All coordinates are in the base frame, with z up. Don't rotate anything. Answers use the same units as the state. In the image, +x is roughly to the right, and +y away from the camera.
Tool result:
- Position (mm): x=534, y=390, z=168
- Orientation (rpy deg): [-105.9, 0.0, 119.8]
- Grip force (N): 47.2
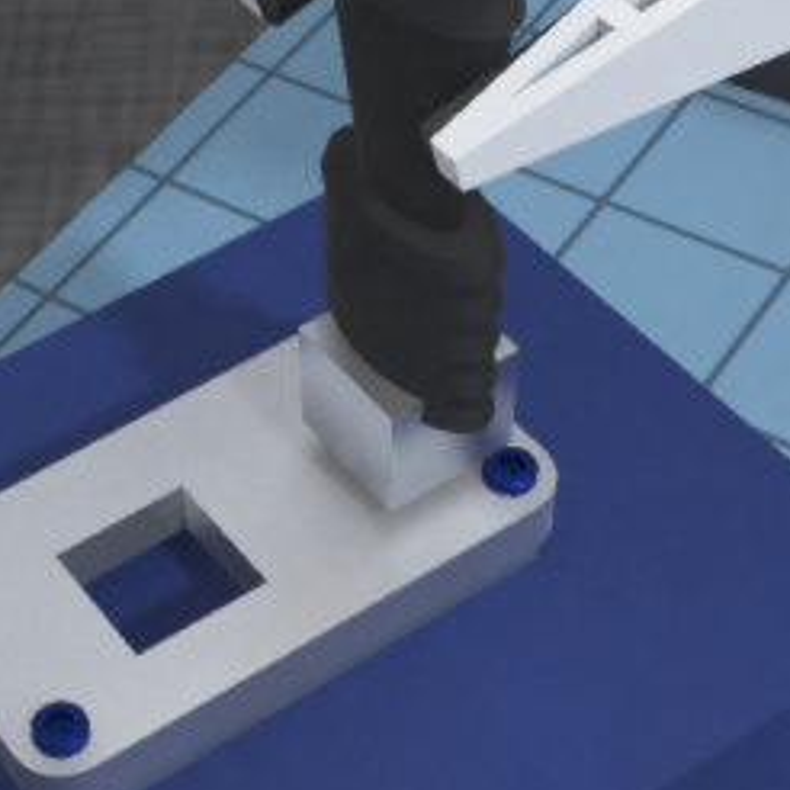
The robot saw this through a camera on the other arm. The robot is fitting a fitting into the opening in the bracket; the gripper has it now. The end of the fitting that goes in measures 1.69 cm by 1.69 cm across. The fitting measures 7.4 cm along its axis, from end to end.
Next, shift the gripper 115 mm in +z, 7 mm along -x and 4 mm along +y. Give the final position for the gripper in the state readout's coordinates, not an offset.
x=527, y=394, z=283
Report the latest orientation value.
[-105.9, 0.0, 119.8]
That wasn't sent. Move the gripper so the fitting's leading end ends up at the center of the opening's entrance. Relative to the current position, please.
x=-29, y=-14, z=-2
